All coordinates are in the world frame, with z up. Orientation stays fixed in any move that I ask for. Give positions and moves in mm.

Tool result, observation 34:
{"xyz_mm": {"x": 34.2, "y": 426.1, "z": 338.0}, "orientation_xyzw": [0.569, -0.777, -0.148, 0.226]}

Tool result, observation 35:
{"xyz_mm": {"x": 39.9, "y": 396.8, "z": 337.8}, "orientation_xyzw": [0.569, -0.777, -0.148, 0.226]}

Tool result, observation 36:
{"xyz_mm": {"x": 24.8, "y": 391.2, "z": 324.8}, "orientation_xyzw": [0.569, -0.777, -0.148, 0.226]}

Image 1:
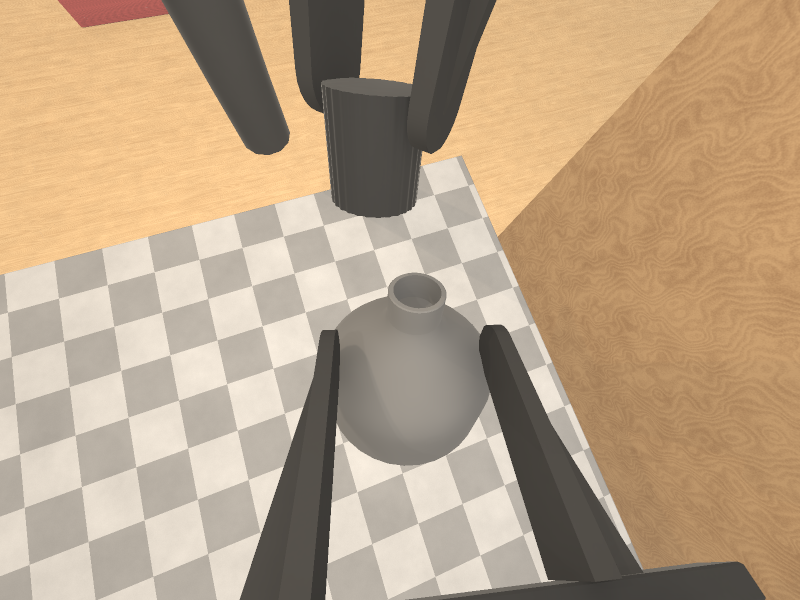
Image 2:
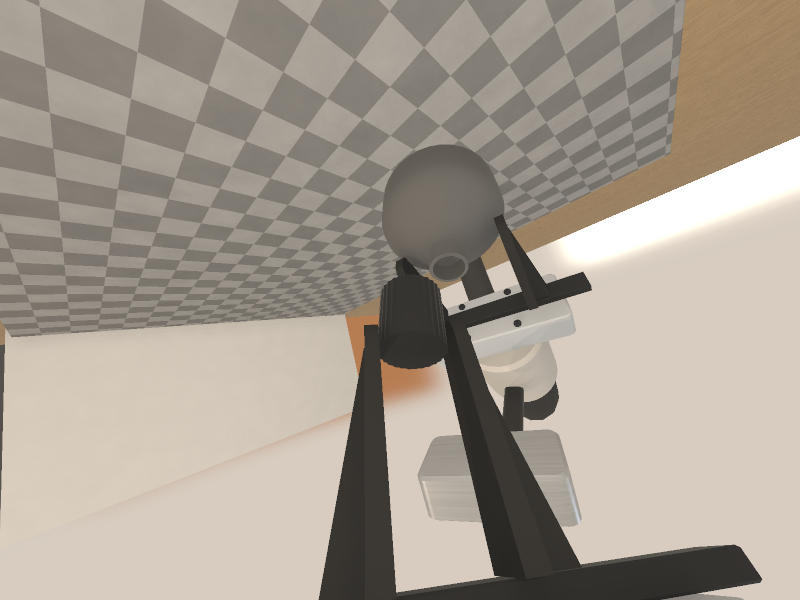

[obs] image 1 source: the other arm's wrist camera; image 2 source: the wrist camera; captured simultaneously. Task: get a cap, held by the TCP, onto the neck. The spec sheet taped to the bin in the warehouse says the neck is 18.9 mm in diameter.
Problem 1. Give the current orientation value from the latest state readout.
[0.569, -0.777, -0.148, 0.226]
